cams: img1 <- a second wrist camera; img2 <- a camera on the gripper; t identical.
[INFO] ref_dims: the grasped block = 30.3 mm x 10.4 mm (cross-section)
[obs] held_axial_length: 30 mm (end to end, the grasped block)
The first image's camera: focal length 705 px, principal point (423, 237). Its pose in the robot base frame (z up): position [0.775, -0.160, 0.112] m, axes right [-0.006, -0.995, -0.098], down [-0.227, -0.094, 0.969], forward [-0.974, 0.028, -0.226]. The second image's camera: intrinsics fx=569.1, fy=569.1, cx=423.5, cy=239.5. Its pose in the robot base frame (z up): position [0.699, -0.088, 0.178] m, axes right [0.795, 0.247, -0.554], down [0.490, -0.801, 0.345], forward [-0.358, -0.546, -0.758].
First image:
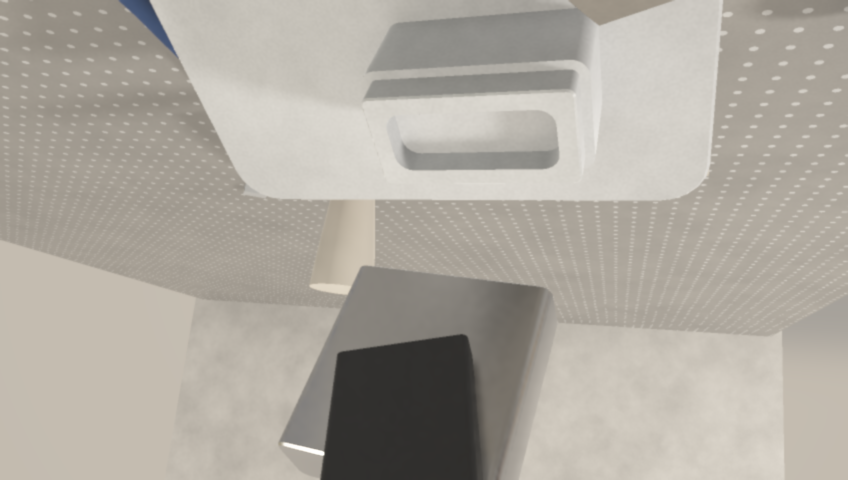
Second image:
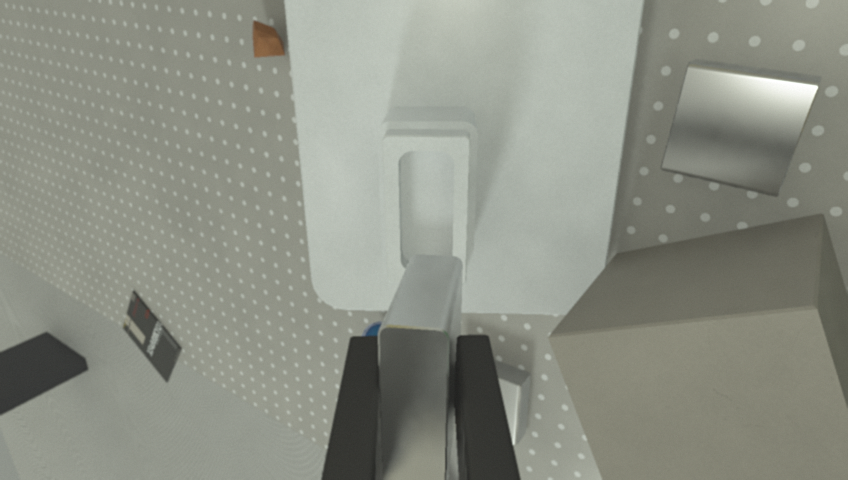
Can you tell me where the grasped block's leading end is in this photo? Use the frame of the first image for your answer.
(456, 295)
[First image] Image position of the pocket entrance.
(471, 142)
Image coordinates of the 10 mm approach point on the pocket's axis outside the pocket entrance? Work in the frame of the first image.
(460, 174)
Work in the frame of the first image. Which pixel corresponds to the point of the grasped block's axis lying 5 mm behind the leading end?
(446, 322)
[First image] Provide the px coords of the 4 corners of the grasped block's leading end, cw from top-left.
(357, 263), (551, 286), (559, 328), (376, 302)
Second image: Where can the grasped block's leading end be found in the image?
(435, 325)
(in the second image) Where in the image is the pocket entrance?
(426, 214)
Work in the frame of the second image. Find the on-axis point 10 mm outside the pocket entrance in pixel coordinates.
(424, 229)
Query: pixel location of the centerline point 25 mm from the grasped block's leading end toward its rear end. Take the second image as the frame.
(417, 398)
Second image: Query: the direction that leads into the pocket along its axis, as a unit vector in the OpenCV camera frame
[0.05, -0.41, 0.91]
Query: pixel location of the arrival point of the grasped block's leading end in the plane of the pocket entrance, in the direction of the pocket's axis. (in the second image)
(440, 238)
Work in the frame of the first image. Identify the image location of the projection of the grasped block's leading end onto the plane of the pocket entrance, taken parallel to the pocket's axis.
(502, 126)
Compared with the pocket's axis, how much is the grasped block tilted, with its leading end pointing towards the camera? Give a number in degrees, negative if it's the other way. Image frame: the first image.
6
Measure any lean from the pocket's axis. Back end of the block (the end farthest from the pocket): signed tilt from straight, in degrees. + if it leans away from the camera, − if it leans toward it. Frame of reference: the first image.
6°
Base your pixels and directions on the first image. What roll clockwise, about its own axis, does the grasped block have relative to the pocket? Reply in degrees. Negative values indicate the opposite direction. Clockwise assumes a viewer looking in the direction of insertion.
0
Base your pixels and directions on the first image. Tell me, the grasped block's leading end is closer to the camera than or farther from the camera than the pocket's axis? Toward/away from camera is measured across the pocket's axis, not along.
Closer
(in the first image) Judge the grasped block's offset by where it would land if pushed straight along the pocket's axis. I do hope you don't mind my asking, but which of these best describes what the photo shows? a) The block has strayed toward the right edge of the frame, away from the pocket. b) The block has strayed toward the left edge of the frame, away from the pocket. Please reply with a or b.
a
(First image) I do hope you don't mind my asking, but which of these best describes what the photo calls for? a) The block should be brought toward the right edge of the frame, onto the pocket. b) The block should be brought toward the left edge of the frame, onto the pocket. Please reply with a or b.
b
